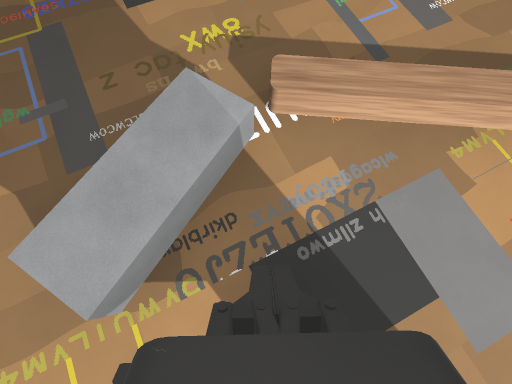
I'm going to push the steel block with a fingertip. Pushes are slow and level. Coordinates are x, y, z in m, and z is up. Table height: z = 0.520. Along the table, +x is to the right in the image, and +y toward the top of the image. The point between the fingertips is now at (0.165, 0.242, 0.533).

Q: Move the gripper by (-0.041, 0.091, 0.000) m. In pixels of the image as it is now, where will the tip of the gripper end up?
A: (199, 118)

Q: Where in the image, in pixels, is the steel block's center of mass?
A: (154, 183)

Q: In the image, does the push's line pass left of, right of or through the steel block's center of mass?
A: Right of it

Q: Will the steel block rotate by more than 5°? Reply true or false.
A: true

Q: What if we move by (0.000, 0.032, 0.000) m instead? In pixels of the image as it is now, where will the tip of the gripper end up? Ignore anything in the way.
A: (269, 212)

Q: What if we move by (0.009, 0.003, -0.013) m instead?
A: (284, 271)

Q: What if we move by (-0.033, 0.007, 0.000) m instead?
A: (204, 260)

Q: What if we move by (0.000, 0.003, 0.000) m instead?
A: (270, 268)

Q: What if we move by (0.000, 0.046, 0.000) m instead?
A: (268, 188)

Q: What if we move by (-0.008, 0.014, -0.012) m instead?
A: (254, 249)

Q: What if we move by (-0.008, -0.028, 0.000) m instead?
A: (253, 339)
